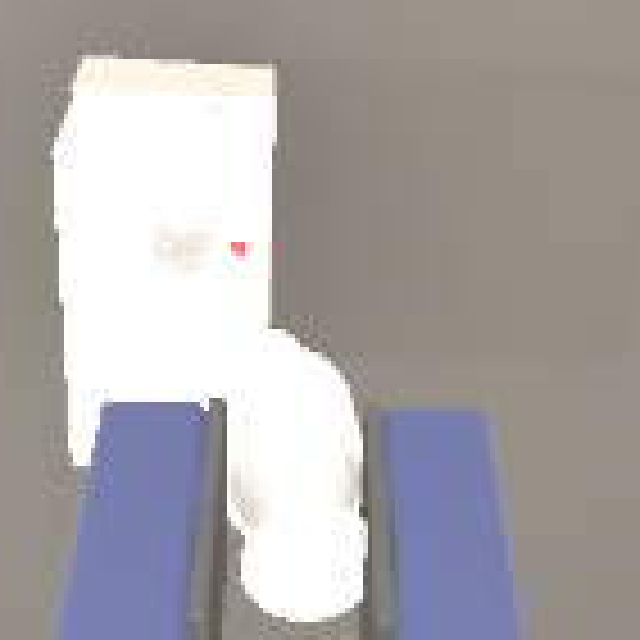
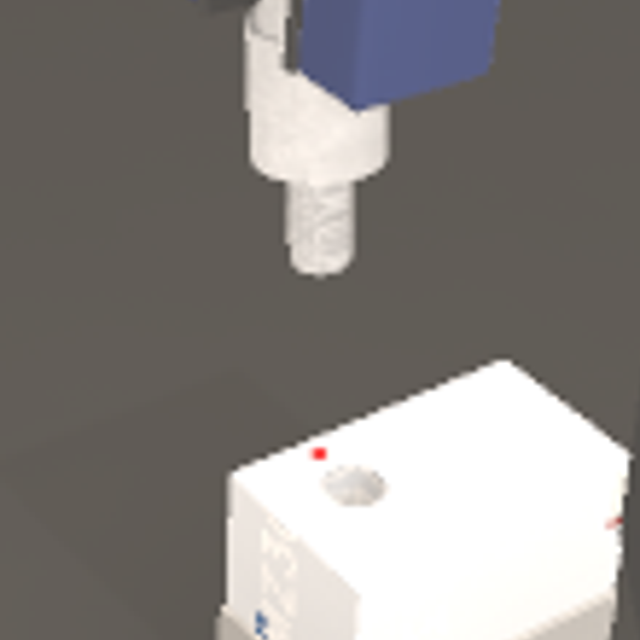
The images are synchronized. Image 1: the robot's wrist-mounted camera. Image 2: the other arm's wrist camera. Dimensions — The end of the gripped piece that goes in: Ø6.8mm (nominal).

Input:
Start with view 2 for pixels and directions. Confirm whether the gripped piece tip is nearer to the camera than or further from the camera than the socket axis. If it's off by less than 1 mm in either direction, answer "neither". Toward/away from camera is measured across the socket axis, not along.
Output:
Further
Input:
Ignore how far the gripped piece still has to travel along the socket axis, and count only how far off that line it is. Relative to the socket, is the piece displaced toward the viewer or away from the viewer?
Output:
Away from the viewer
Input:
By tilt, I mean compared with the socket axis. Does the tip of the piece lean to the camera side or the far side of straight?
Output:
It leans to the camera side, by 5°.
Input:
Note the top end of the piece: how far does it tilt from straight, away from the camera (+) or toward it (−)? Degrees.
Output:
5°
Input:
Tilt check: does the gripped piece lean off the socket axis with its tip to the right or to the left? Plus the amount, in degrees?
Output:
Right, 4°
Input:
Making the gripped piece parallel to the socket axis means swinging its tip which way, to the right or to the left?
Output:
Left
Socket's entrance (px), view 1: [184, 245]
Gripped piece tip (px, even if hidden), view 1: [270, 353]
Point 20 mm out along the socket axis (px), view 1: [171, 318]
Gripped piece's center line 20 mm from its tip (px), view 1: [288, 445]
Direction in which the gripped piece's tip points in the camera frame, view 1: [-0.15, -0.60, 0.79]
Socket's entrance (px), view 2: [353, 486]
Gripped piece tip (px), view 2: [320, 262]
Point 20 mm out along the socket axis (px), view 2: [365, 343]
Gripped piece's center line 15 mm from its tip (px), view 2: [318, 135]
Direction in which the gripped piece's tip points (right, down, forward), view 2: [0.00, 0.79, 0.62]
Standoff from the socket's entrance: 23.6 mm
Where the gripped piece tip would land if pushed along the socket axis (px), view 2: [309, 431]
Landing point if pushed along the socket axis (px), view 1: [274, 264]
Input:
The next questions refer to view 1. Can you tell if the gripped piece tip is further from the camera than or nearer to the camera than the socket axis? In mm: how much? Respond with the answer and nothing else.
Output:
Further, 0.9 mm
